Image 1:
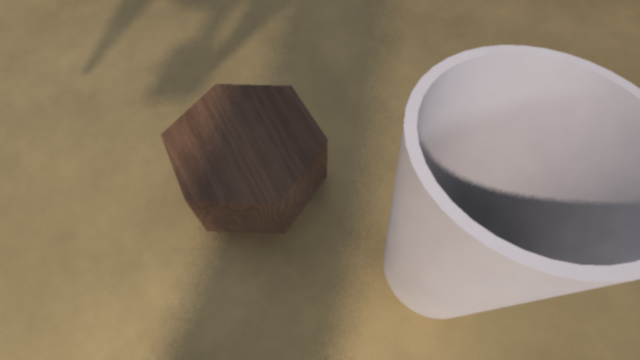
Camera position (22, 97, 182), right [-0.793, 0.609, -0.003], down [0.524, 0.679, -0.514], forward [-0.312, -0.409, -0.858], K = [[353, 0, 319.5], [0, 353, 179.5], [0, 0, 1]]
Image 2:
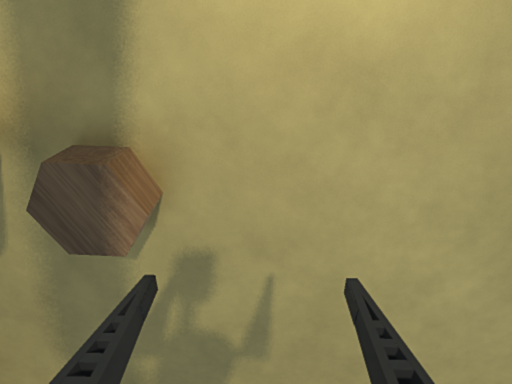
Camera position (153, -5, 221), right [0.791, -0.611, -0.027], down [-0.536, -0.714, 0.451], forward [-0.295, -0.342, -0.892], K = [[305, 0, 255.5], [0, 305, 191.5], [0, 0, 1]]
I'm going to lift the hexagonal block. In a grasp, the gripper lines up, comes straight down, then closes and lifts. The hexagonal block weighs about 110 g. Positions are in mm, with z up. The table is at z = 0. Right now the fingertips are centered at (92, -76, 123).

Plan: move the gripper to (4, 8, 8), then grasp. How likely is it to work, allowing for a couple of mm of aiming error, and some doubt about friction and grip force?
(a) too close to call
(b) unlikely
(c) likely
a

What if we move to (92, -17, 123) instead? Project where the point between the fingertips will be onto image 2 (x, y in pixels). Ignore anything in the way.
(147, 182)
